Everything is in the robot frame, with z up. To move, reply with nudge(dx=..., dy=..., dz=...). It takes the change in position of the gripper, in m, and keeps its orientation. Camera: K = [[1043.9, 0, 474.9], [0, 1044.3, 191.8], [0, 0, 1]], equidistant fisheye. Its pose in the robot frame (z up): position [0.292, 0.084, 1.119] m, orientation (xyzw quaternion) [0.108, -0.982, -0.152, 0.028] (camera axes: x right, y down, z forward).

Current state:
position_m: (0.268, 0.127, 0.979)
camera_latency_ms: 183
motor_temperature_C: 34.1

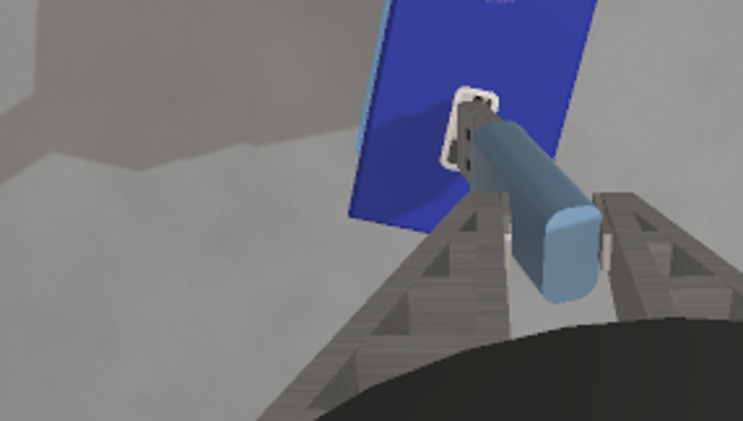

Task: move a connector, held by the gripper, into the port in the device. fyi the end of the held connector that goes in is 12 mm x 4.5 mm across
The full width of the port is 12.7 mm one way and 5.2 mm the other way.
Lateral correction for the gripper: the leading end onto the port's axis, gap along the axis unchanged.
nudge(dx=0.000, dy=0.000, dz=0.000)
